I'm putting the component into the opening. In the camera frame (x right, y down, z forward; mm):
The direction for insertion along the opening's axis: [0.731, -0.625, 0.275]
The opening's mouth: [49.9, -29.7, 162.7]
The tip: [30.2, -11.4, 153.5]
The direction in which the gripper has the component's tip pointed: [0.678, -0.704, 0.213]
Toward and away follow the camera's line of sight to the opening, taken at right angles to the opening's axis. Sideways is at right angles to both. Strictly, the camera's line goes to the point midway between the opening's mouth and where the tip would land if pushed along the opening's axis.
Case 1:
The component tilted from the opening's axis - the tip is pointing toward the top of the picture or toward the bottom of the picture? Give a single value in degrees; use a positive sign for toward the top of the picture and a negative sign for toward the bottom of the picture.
5
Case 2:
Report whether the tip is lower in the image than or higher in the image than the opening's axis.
lower
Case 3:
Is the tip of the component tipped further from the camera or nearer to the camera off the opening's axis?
nearer
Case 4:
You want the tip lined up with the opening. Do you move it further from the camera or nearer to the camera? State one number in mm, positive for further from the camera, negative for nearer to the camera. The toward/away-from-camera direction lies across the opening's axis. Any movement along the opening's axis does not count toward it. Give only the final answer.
1.4
